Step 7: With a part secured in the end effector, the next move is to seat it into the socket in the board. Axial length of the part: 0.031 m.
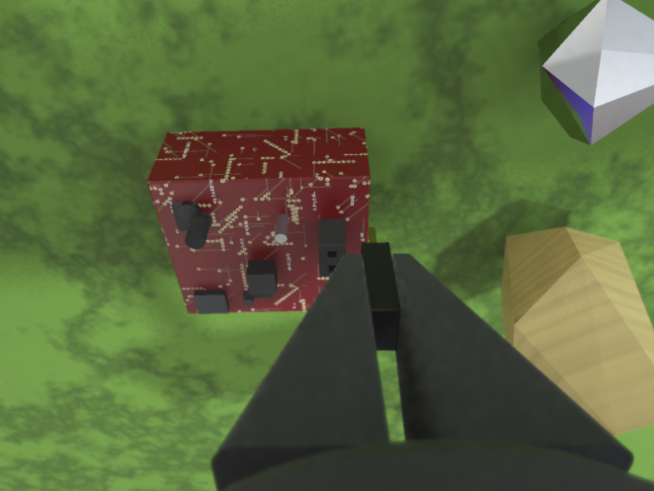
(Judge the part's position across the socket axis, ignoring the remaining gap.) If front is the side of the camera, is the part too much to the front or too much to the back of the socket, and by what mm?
Too much to the front, 9.2 mm.
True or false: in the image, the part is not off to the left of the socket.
True
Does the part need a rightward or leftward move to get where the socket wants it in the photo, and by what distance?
Leftward, 10.0 mm
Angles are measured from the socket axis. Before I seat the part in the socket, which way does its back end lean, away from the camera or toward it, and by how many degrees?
Toward the camera, by 8 degrees.
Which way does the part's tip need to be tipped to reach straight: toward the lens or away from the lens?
Toward the lens, by 8°.
